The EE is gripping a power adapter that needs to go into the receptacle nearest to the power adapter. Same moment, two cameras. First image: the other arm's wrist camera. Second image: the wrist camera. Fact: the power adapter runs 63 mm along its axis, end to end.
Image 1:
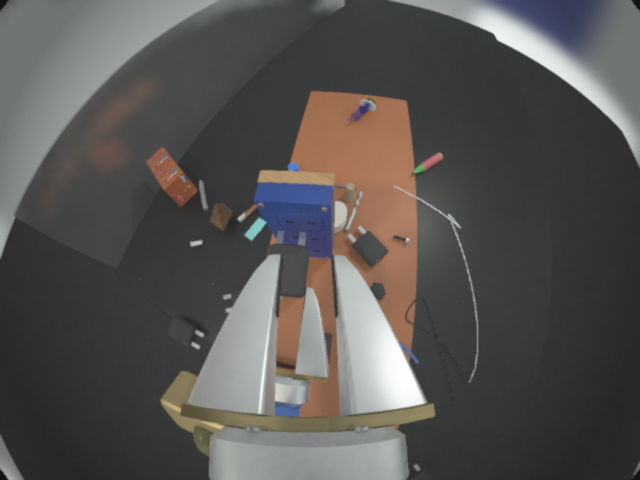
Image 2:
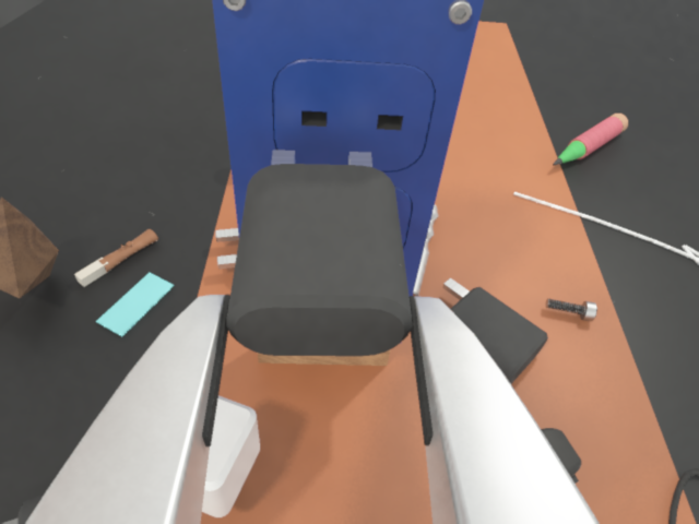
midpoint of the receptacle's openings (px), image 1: (300,222)
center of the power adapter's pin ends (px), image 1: (292,231)
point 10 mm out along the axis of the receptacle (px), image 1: (299,232)
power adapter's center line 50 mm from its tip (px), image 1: (285,281)
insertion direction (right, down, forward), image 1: [0.11, -0.93, 0.35]
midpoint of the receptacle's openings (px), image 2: (352,120)
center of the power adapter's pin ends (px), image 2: (322,155)
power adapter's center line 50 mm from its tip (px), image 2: (320,285)
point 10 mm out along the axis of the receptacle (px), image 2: (352,141)
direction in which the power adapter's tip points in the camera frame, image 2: [-0.03, -0.73, 0.69]
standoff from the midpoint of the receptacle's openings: 7.0 mm
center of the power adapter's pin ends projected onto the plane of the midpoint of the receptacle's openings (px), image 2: (322,141)
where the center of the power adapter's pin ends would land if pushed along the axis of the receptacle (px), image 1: (293,225)

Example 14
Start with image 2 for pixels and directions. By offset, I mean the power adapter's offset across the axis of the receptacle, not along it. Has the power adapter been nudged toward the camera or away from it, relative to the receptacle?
Away from it

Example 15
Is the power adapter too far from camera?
Yes

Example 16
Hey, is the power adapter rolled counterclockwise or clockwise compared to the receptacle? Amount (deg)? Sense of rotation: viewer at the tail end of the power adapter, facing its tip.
counterclockwise, 1°

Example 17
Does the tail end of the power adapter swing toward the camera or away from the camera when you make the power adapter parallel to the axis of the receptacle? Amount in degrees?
away, 1°

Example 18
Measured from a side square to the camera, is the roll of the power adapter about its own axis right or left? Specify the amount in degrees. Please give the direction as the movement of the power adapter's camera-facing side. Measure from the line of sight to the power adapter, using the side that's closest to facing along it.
0°

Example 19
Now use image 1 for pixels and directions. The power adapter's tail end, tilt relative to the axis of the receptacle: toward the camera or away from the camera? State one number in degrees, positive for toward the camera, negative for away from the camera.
1
